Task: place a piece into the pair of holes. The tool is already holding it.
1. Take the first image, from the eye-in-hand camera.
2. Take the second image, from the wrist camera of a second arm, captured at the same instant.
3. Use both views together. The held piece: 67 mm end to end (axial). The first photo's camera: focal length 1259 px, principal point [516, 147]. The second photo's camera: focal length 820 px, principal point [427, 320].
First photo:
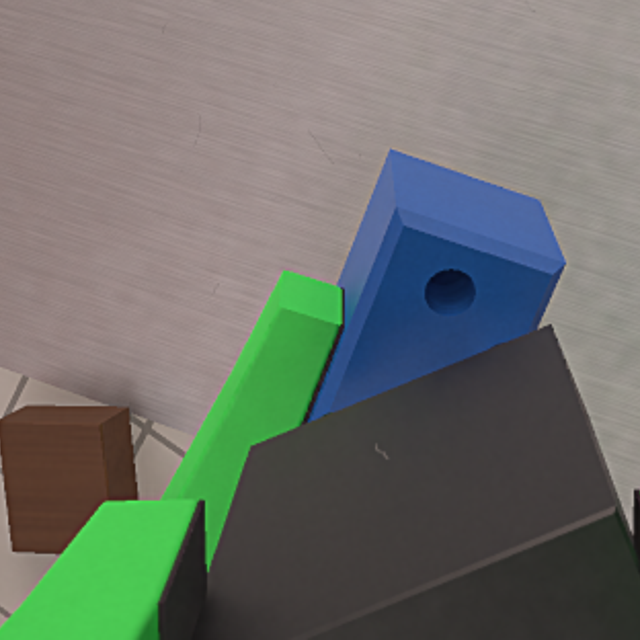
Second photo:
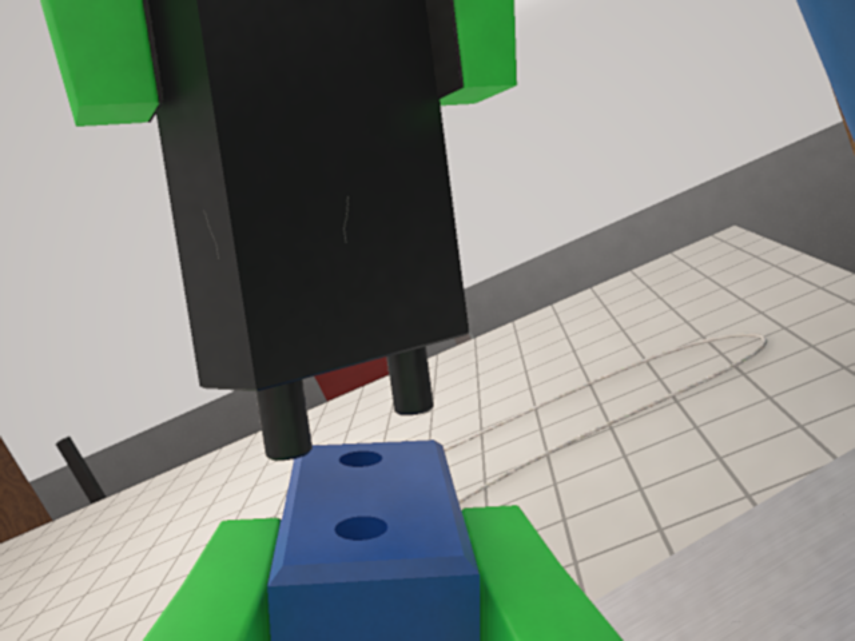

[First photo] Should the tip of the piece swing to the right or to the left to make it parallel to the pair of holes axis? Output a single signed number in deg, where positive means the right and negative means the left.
-2
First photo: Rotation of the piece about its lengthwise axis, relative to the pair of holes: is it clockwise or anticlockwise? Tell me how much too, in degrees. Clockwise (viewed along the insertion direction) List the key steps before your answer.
Across its tip, its midline runs from [314, 441] to [526, 355]
Matched to the pair of holes, that would run from [380, 500] to [461, 294]
So it's rolled about 47° clockwise
Answer: 47° clockwise
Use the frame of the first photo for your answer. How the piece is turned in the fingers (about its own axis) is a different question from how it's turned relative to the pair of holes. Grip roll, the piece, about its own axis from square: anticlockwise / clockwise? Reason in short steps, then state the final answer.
Across its tip, its midline runs from [314, 441] to [526, 355]
Square in the fingers, that would run from [305, 400] to [533, 396]
So it's rolled about 22° anticlockwise
Answer: Anticlockwise
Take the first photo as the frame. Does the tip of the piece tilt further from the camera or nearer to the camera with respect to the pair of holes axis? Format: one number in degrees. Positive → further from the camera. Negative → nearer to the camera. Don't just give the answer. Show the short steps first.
Tip at [420, 398]
50 mm back along its center line: [421, 571]
If it were straight, that would be at [446, 636]
The difference has a component of 64.5 px nearer to the camera
At about 8.16 px/mm, that's 64.5 / 8.16 = 7.9 mm
Its tail end leans asin(7.9 / 50) = 9° that way, so its tip points further from the camera
Answer: 9
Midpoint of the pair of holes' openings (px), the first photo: [418, 368]
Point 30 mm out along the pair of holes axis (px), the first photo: [431, 480]
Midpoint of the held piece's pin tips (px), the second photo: [356, 432]
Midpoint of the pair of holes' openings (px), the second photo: [360, 489]
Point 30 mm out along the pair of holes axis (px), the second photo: [354, 299]
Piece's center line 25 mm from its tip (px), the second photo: [333, 269]
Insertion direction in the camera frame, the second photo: [0.02, 0.98, 0.21]
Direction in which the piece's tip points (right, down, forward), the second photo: [0.13, 0.99, 0.10]
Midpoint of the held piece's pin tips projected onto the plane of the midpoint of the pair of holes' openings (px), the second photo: [358, 489]
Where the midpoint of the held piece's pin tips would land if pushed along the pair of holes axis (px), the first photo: [416, 367]
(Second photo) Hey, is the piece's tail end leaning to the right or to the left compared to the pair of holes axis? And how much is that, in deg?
6° left
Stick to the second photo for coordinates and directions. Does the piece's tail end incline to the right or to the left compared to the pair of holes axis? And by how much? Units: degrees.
6° left
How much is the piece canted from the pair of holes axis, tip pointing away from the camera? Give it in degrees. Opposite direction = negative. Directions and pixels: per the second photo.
-7
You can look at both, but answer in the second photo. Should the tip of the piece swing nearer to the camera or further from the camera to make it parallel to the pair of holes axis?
Further
